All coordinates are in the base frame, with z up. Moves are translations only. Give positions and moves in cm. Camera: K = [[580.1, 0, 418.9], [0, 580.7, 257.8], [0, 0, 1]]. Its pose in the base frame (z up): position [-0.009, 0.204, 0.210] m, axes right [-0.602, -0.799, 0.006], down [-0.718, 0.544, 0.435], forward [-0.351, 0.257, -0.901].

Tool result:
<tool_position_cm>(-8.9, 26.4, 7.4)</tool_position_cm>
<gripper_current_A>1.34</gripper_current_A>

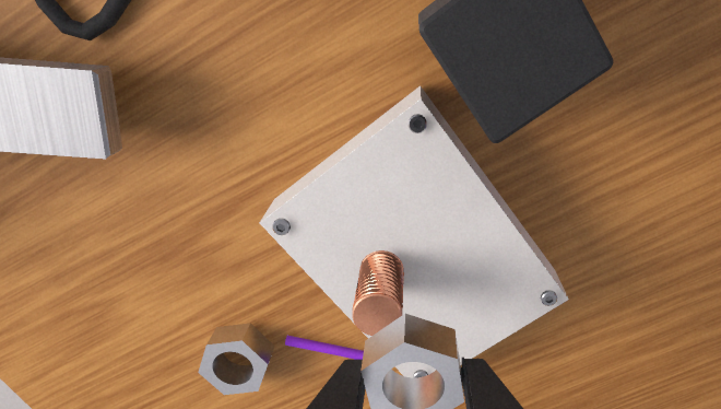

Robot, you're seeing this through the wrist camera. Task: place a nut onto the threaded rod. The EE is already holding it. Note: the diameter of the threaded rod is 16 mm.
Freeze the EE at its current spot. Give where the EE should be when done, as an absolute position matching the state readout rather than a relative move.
(-8.9, 26.4, 7.4)
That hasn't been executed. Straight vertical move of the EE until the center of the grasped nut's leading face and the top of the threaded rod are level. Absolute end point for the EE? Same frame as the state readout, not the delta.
(-8.9, 26.4, 5.9)
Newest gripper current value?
1.34 A
